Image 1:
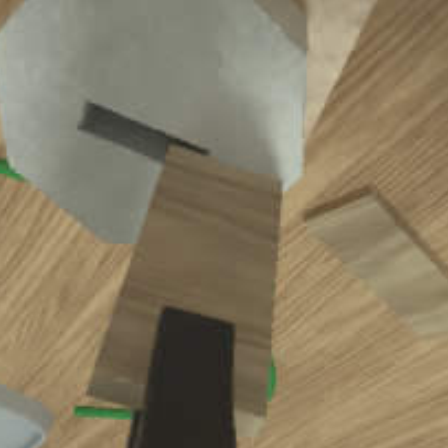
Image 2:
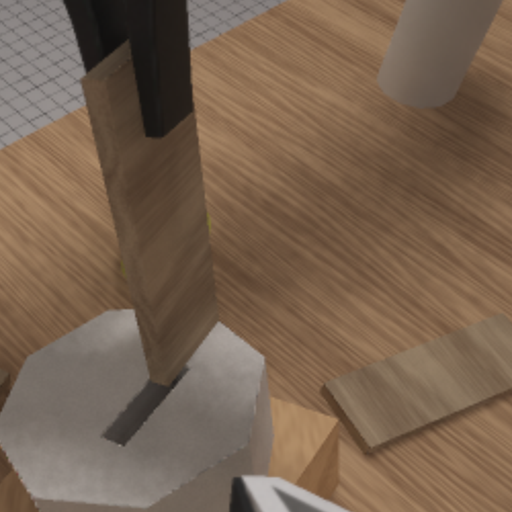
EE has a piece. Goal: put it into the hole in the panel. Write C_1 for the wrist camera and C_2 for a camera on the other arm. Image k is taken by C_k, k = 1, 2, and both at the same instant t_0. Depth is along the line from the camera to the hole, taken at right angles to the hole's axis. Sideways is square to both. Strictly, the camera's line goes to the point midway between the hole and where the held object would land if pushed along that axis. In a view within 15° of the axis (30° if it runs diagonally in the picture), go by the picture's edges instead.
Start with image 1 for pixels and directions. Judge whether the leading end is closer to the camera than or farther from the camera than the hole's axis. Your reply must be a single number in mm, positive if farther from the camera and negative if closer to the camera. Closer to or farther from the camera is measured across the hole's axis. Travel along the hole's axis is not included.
0.3
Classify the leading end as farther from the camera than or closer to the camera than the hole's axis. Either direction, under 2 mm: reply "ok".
ok
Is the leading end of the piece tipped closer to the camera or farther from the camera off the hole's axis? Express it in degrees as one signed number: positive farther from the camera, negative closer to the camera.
-2
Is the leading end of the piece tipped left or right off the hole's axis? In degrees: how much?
left, 1 degree
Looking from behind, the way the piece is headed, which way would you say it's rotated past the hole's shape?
Counterclockwise.
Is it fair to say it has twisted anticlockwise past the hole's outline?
Yes
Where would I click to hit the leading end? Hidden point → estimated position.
[224, 172]
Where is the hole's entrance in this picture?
[144, 141]
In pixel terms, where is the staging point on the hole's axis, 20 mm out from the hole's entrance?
[128, 174]
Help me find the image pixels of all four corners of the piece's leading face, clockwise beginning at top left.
[170, 143], [283, 181], [275, 200], [164, 163]
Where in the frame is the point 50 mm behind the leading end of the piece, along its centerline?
[202, 281]
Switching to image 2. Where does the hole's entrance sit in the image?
[146, 401]
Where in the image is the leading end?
[185, 350]
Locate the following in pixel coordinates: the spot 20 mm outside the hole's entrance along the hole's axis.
[130, 351]
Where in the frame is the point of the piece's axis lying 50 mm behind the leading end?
[161, 205]
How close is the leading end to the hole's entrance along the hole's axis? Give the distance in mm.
0.6 mm
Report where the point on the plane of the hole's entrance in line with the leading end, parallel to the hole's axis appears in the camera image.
[186, 351]
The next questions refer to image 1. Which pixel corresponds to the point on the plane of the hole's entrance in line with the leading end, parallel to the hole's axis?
[224, 171]
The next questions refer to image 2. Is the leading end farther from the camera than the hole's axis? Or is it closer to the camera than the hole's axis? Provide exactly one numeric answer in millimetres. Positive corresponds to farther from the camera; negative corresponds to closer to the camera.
16.0
